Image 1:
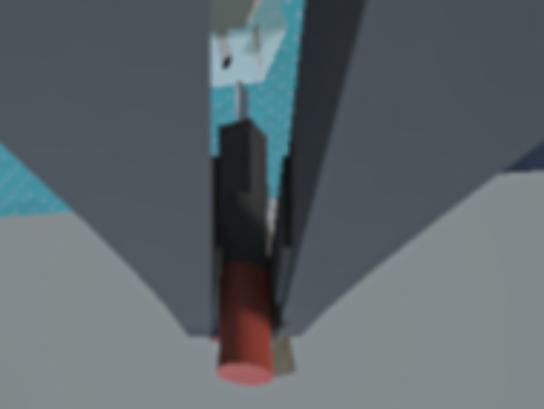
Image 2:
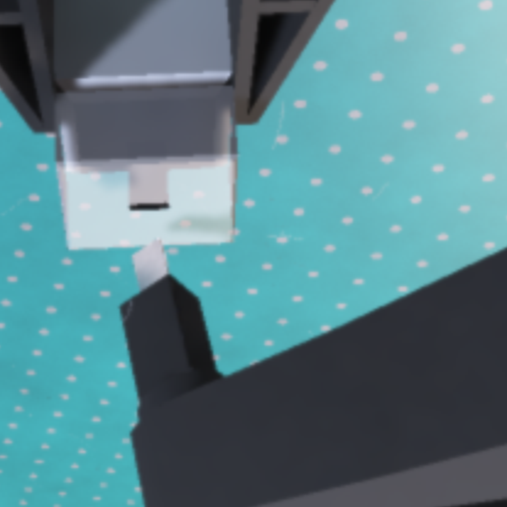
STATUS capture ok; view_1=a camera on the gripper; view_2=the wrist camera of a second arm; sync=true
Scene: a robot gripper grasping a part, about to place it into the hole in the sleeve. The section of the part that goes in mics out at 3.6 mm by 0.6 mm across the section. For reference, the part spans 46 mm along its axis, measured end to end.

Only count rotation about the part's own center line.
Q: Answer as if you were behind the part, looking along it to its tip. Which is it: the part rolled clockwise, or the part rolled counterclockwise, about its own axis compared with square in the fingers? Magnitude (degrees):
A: 27° counterclockwise

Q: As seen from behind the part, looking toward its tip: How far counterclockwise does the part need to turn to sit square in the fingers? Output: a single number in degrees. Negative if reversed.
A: -27
